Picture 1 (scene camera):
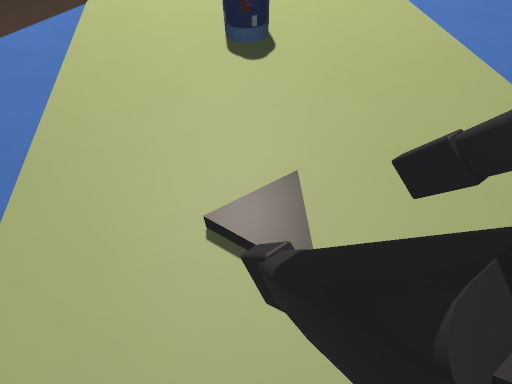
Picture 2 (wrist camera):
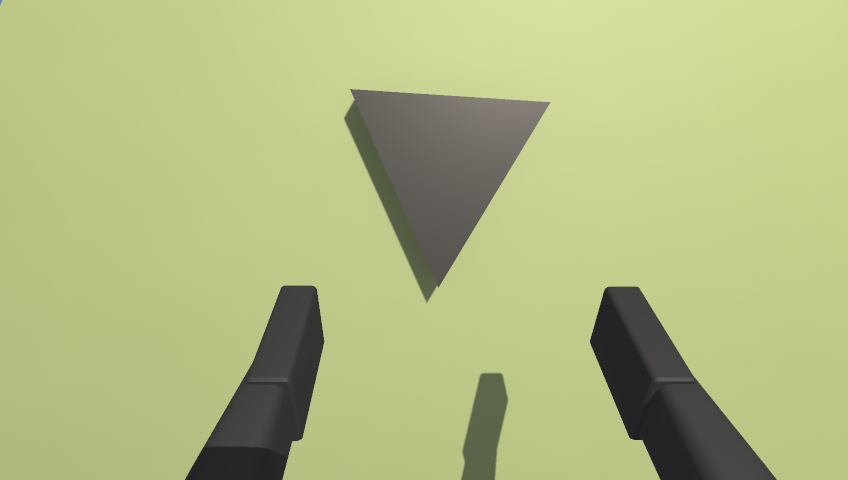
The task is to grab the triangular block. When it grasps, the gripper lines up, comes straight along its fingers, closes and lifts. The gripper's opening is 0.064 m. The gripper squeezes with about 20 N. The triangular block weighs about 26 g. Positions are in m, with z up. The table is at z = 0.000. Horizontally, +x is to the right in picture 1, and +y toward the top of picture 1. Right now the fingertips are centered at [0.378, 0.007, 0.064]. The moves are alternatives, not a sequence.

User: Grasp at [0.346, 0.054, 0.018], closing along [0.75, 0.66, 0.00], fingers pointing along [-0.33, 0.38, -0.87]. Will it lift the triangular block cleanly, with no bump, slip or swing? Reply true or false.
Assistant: false

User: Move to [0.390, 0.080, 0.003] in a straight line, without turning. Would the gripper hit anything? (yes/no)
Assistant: yes

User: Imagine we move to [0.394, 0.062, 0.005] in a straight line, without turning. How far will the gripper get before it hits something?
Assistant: About 0.066 m

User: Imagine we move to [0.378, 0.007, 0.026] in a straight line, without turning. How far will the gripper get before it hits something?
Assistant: All the way

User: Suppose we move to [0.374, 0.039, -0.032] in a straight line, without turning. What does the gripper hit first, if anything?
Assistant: The table
